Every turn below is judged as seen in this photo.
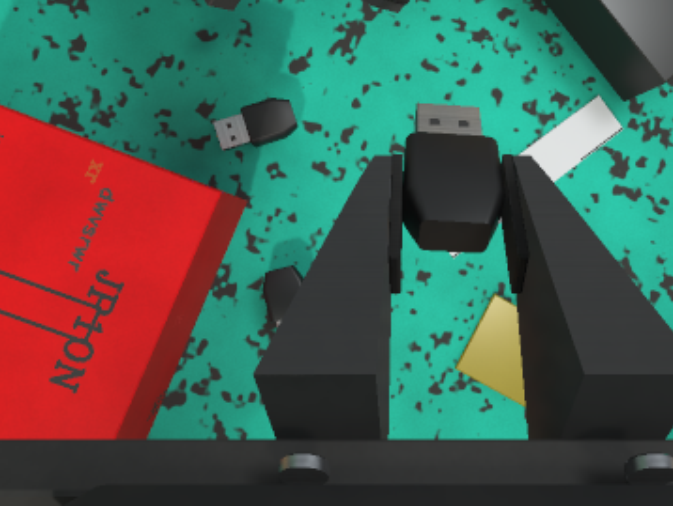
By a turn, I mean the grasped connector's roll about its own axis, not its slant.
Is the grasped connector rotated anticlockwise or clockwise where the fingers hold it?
clockwise
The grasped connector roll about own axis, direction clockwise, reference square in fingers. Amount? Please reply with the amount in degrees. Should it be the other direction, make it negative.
5
